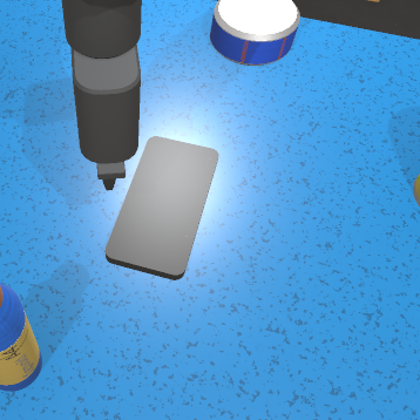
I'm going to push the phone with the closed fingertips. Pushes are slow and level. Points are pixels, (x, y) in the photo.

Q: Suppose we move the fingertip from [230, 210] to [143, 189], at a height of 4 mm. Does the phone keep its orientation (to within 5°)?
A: No
